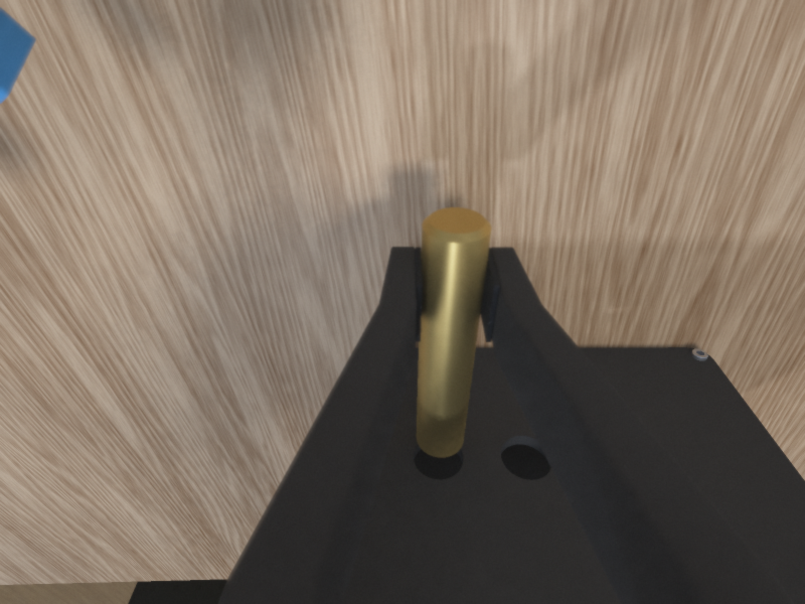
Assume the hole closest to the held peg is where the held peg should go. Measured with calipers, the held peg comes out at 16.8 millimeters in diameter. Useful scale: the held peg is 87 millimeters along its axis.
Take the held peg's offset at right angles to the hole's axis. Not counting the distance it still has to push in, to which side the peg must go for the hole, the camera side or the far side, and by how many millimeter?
To the camera side, 3.8 mm.

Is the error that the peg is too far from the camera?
Yes

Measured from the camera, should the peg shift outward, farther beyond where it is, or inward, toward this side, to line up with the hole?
Inward
